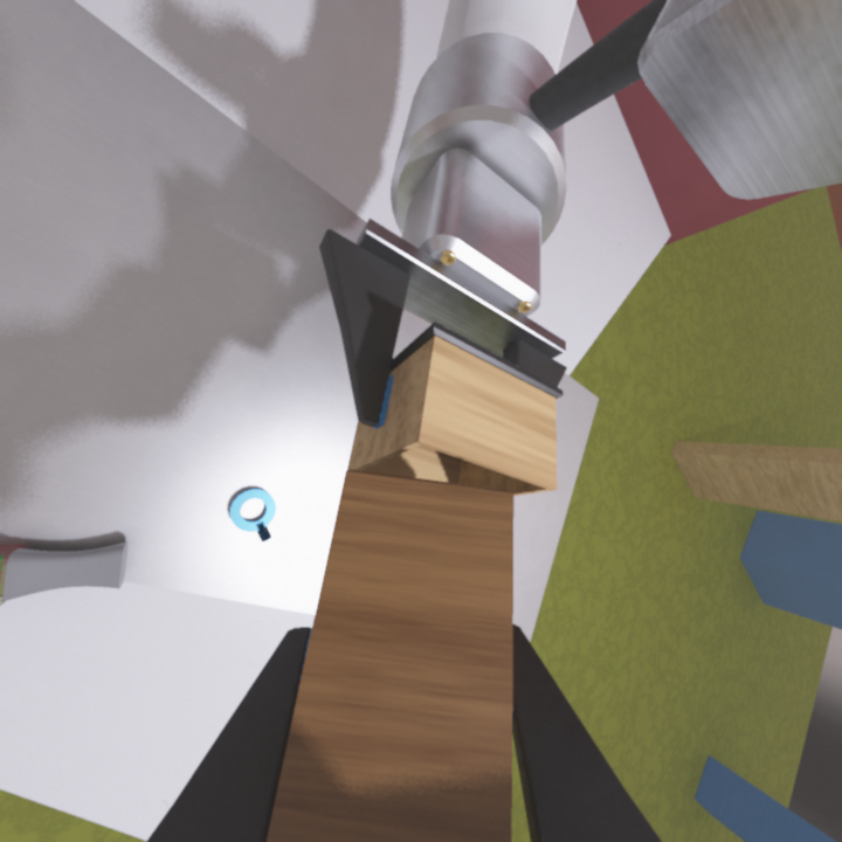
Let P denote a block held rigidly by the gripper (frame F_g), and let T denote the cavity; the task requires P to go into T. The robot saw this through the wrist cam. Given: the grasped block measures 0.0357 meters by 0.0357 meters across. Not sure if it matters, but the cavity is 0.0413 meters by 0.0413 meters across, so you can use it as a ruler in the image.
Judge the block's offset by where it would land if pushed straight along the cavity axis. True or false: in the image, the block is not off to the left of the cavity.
False

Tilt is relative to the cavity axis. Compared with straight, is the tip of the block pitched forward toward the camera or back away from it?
The tip is pitched back away from the camera.

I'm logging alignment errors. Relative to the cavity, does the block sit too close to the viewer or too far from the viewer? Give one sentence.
It sits too close to the viewer.

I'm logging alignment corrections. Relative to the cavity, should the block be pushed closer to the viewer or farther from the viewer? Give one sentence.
It should be pushed farther from the viewer.
